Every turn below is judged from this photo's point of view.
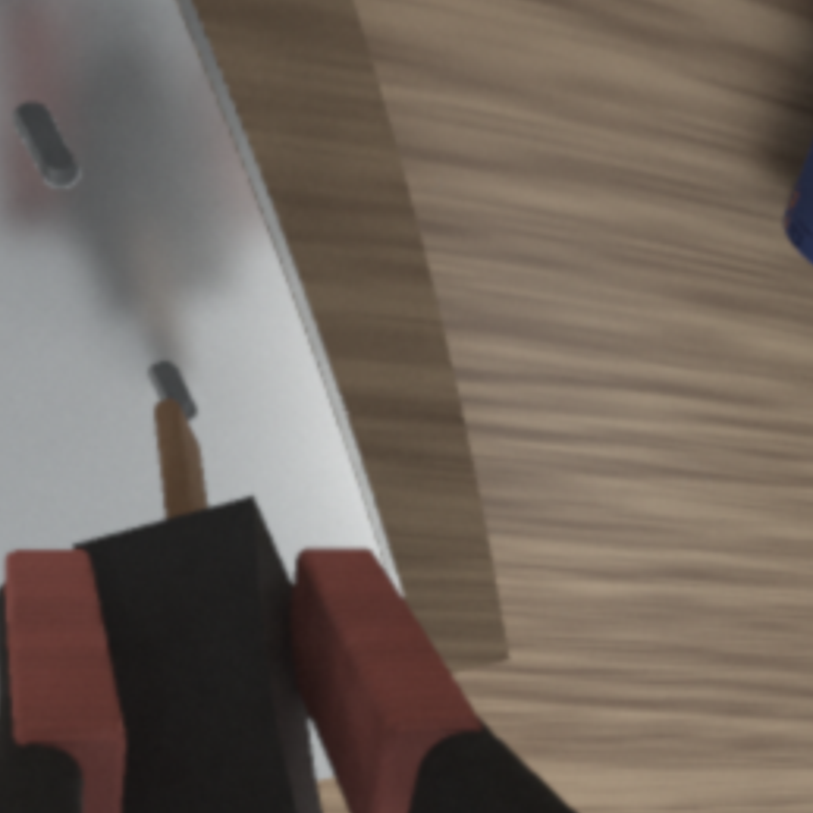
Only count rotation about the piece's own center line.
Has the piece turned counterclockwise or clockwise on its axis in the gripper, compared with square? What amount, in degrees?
25 degrees counterclockwise

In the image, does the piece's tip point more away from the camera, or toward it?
Away

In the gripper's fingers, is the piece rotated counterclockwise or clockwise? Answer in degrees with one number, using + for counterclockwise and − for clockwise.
25
